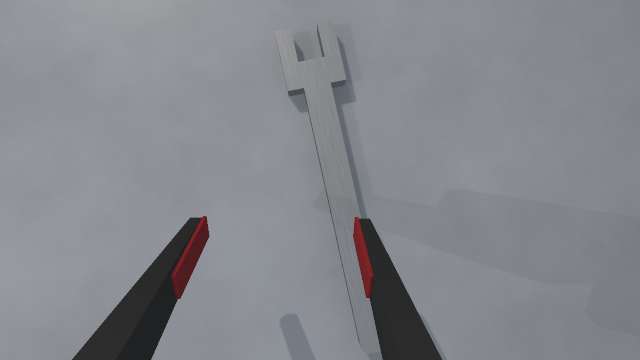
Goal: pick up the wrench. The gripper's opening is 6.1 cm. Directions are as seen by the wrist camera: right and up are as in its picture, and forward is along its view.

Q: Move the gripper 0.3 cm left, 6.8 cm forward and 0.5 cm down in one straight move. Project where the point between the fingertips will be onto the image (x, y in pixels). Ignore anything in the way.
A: [289, 218]

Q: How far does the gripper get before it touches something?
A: About 3.4 cm

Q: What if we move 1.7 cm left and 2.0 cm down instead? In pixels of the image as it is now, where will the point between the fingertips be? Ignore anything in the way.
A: [241, 273]
